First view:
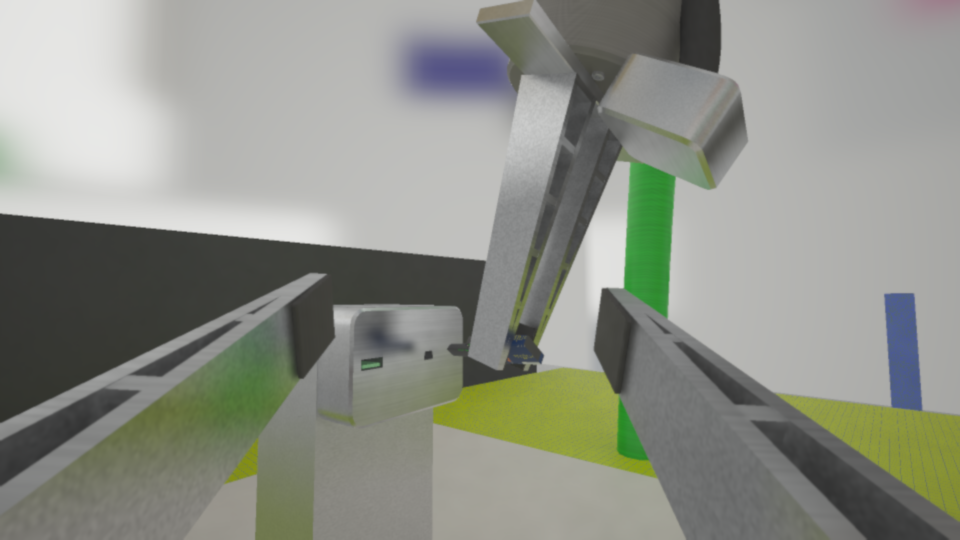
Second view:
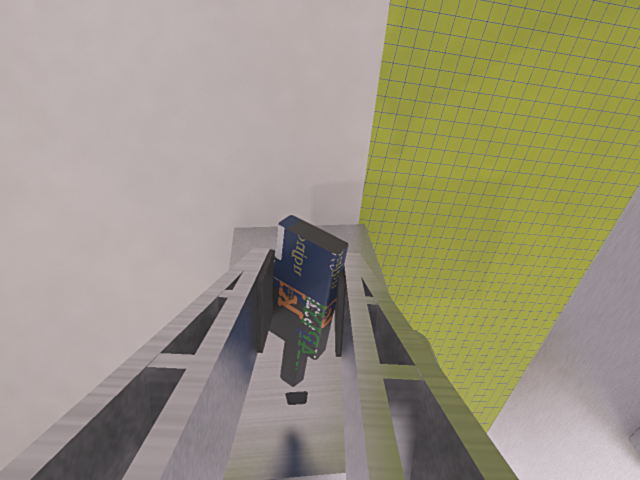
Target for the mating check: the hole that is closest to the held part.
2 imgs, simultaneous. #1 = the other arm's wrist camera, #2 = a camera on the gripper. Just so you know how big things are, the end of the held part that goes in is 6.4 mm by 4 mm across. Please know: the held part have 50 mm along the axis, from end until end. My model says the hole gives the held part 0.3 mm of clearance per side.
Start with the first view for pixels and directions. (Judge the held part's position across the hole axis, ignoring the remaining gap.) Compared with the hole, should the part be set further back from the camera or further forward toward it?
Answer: Further forward

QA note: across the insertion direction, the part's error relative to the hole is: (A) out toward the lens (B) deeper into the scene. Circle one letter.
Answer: B

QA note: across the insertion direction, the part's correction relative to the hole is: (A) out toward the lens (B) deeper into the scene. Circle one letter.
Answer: A

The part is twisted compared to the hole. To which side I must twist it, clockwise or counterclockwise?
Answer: Counterclockwise

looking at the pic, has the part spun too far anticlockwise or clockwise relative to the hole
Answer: clockwise

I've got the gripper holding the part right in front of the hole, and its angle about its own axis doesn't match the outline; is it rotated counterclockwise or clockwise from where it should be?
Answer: It's rotated 39° clockwise from where it should be.

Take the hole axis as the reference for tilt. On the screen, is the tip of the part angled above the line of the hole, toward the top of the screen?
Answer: No

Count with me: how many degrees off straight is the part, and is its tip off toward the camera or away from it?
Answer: 6 degrees, away from the camera.

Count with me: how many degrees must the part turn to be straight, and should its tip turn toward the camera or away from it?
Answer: 6 degrees, toward the camera.

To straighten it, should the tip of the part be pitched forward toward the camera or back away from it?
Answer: The tip should be pitched forward toward the camera.

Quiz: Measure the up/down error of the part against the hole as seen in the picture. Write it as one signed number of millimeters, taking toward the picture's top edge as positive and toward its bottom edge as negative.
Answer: +3.9 mm
